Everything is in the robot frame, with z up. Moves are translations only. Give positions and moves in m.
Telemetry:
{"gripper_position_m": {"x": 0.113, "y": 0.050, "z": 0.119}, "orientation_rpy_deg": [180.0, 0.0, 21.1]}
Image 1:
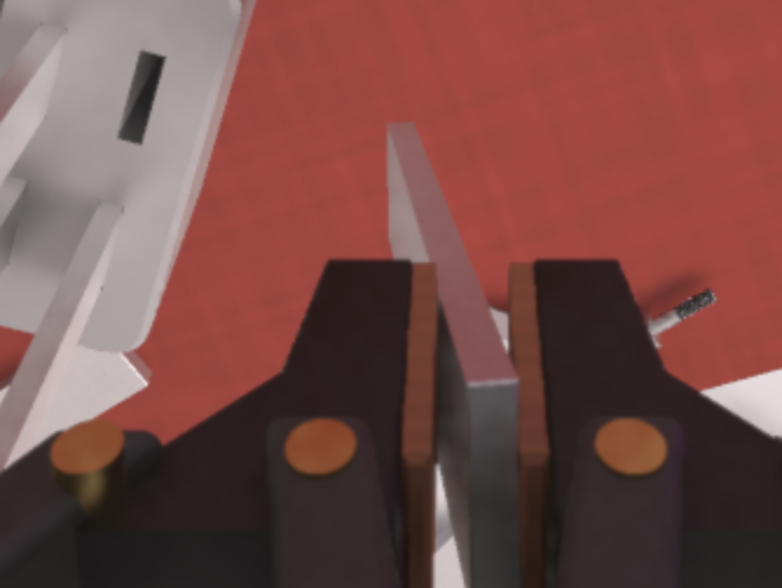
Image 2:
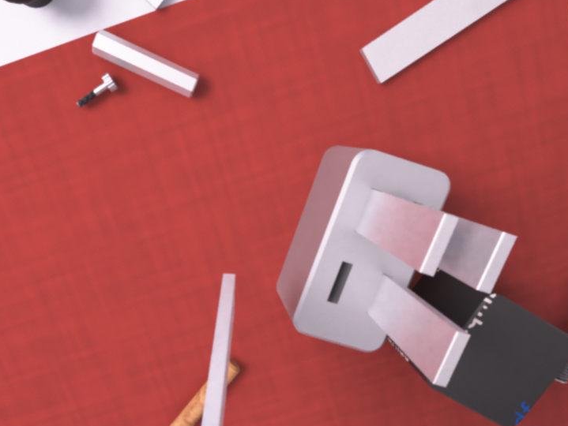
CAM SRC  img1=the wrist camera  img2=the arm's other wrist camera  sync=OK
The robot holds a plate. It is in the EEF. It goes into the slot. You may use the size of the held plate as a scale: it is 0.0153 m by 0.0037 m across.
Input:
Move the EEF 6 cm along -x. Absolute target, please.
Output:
{"x": 0.053, "y": 0.050, "z": 0.119}

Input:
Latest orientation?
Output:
[180.0, 0.0, 21.1]
